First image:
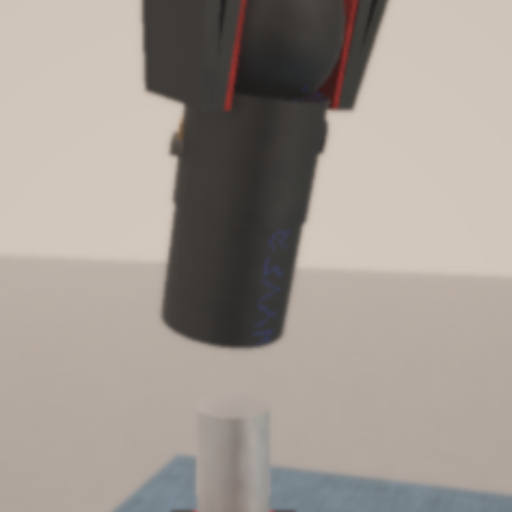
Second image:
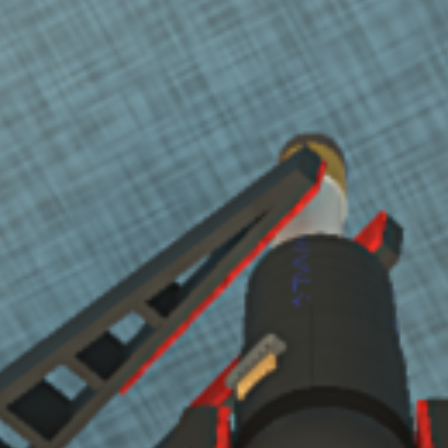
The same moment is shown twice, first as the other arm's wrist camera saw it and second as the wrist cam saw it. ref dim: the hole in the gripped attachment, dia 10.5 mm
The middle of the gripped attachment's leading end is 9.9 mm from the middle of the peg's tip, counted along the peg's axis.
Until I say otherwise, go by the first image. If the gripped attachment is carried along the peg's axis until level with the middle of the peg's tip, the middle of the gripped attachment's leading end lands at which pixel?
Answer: [222, 395]
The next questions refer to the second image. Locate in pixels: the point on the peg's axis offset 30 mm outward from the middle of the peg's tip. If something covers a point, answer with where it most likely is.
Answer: [300, 403]
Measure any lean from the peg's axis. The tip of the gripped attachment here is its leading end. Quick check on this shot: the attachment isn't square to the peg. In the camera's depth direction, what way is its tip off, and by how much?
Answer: Toward the camera, 11°
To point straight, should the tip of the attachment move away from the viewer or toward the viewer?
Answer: away
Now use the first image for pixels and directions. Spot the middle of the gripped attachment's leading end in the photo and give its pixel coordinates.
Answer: [222, 323]
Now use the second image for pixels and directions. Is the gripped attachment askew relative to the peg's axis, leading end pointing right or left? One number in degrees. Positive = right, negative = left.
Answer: -1
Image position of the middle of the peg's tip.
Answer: [305, 305]
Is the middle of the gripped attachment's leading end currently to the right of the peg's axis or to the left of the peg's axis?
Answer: right
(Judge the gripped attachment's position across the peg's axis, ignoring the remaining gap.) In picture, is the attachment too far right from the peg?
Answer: Yes
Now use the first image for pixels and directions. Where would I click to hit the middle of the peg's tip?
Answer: [233, 405]
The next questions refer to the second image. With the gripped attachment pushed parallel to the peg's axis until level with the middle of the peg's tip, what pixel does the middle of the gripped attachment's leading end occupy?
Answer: [320, 271]
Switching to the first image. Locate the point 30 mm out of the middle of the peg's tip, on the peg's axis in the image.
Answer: [233, 171]
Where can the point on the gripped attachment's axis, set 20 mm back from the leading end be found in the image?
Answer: [245, 174]
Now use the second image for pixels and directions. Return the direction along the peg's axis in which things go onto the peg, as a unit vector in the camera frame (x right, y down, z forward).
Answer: [0.01, -0.26, 0.97]
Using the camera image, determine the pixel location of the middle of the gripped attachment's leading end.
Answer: [319, 297]
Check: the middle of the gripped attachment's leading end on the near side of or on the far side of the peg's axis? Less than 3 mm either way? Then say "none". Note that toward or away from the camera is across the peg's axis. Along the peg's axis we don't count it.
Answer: near side
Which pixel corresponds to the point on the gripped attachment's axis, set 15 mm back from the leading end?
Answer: [321, 372]
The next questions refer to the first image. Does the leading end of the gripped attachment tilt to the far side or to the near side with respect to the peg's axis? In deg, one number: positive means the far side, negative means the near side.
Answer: 8
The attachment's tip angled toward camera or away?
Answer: away
